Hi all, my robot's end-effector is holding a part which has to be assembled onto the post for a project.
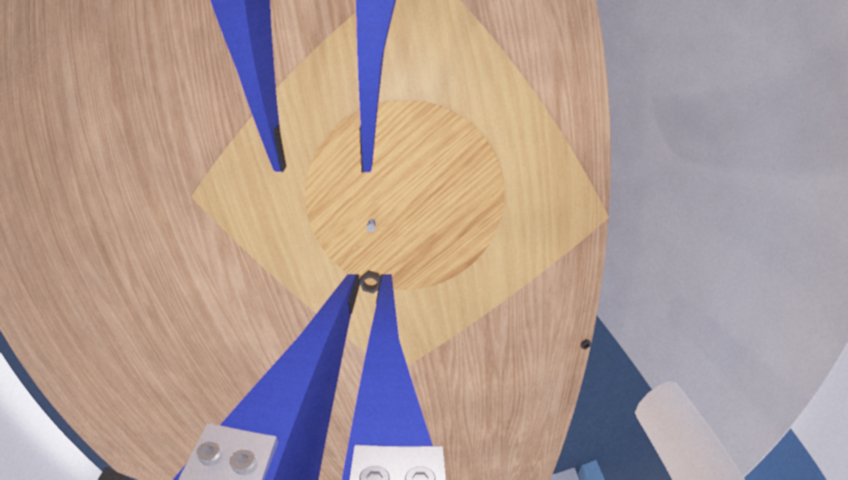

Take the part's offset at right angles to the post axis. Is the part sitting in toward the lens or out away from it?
out

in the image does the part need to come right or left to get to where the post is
left

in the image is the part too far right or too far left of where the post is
too far right

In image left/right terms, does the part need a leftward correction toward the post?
Yes
